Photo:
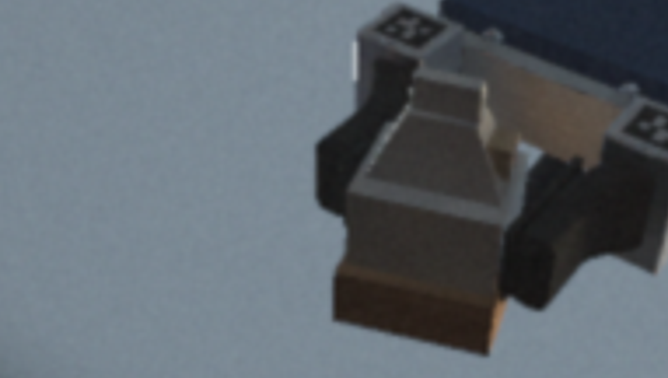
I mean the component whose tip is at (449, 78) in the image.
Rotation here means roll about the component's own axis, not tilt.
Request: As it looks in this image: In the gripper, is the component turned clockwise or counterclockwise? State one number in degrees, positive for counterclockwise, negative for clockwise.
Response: 17.3
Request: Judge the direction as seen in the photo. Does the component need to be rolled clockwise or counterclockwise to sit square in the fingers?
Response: Clockwise
